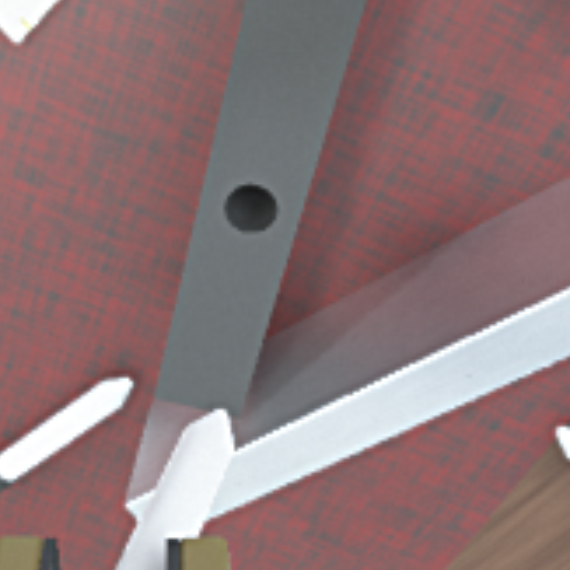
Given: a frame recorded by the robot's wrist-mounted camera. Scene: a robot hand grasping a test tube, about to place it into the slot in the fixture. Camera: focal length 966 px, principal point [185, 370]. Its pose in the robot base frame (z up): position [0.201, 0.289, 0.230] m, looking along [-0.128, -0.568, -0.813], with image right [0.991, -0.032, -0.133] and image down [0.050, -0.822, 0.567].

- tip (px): [221, 413]
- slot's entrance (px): [250, 209]
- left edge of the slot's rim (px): [224, 204]
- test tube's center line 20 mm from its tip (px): [185, 491]
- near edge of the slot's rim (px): [255, 184]
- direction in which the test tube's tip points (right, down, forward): [0.31, -0.57, 0.76]
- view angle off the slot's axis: 26°
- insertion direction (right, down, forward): [0.13, -0.57, 0.81]
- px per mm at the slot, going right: 4.6
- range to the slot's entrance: 21.5 cm
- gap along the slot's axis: 6.22 cm
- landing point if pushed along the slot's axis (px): [249, 246]
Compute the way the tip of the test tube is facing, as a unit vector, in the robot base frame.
[0.18, 0.03, -0.98]
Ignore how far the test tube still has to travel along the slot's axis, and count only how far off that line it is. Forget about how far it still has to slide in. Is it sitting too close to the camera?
No
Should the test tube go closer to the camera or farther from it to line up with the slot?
Closer
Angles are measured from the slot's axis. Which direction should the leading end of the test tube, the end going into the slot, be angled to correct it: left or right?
left
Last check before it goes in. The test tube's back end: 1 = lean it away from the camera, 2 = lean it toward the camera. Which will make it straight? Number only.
2
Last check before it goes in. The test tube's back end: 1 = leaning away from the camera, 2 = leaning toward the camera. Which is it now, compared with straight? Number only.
1
